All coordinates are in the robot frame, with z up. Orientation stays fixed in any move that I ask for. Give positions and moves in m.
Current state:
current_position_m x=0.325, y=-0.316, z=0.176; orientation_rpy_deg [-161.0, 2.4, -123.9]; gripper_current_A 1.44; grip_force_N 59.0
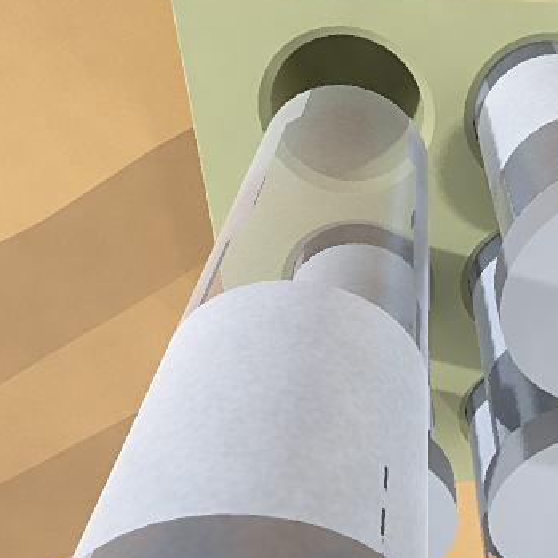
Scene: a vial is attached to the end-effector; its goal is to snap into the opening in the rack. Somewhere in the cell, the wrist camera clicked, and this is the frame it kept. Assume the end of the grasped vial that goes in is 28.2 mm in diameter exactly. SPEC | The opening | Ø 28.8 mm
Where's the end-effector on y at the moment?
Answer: -0.316
